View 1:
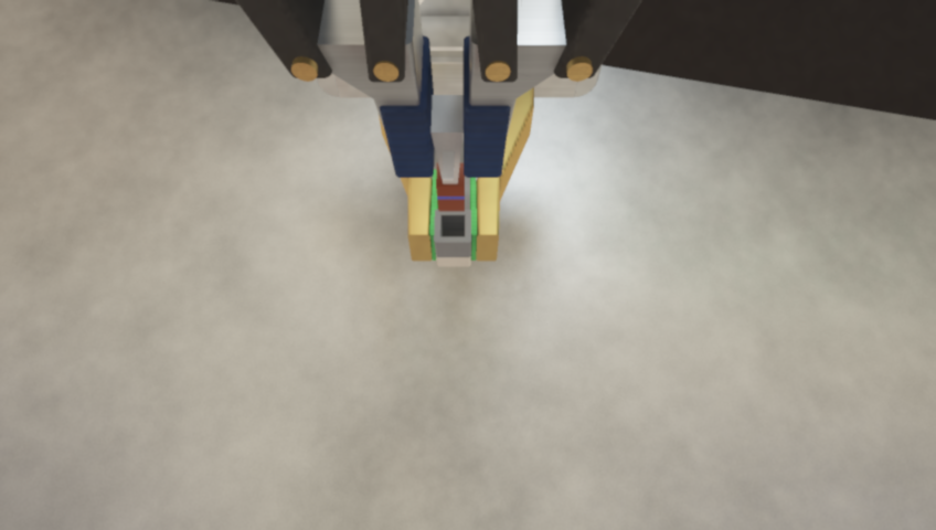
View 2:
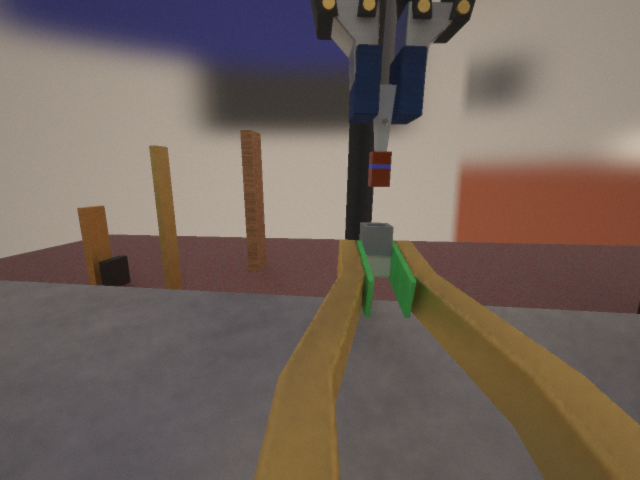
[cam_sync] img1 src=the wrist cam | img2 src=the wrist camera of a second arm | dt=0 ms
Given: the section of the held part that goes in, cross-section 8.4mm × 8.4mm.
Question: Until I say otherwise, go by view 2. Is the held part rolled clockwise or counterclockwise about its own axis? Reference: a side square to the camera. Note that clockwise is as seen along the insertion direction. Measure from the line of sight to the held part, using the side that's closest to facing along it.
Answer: counterclockwise

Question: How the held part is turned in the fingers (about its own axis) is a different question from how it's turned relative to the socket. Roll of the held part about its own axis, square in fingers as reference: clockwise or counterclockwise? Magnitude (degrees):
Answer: 0 deg
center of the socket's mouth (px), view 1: (452, 225)
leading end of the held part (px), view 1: (451, 200)
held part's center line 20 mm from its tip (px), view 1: (450, 165)
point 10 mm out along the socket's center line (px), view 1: (452, 212)
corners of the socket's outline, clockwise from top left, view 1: (441, 215), (464, 215), (464, 236), (440, 236)
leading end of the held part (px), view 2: (378, 186)
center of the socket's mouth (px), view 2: (376, 224)
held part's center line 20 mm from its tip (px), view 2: (381, 141)
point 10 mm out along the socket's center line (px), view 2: (377, 203)
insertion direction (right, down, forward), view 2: [-0.02, 0.98, 0.20]
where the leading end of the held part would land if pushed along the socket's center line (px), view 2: (376, 224)
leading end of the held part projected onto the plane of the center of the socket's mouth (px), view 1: (452, 225)

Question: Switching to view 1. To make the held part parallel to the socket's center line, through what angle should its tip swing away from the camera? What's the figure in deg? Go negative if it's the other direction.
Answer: 0
